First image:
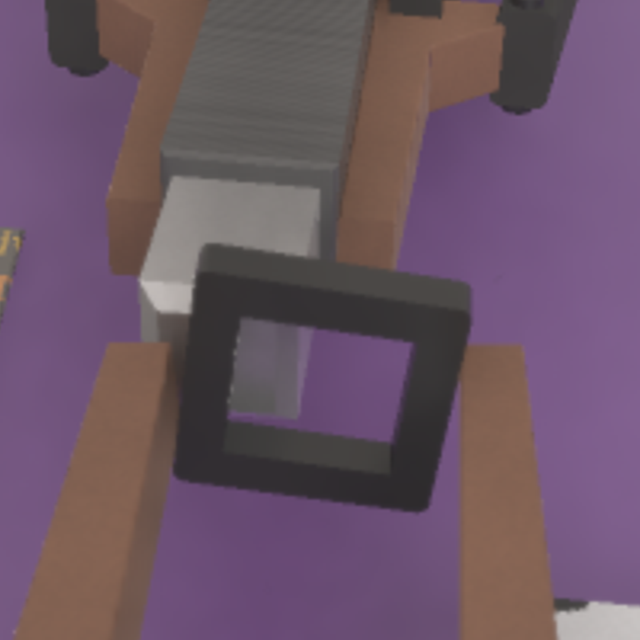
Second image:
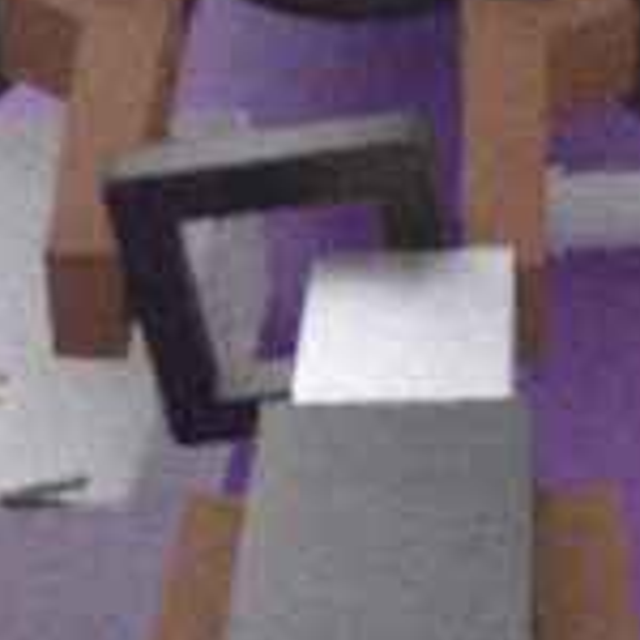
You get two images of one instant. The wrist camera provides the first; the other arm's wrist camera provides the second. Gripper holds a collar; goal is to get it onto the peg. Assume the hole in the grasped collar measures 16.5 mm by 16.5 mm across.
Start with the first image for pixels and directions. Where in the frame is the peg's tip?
(217, 364)

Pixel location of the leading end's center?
(320, 367)

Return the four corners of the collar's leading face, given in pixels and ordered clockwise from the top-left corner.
(200, 238), (474, 280), (428, 482), (177, 447)

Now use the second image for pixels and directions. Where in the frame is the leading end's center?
(293, 301)

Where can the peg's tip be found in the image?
(420, 320)

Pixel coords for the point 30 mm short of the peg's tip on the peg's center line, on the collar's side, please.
(434, 138)

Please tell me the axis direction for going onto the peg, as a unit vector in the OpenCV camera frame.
[0.03, 0.64, -0.77]

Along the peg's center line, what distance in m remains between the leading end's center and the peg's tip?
0.001 m

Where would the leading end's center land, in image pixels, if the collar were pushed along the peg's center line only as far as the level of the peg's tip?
(292, 308)

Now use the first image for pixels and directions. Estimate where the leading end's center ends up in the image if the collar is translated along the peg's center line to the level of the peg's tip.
(321, 361)

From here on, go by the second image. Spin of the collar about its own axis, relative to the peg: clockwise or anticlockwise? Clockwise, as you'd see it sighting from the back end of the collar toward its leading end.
Clockwise

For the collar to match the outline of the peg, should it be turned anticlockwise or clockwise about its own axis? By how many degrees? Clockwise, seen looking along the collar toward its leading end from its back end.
6.4° anticlockwise

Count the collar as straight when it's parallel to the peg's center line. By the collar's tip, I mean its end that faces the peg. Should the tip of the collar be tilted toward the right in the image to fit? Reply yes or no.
no

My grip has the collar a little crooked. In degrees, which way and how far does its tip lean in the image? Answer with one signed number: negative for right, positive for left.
-1.9°

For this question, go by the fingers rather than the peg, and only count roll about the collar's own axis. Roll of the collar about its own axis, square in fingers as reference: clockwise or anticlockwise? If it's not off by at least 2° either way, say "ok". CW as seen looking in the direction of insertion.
Clockwise
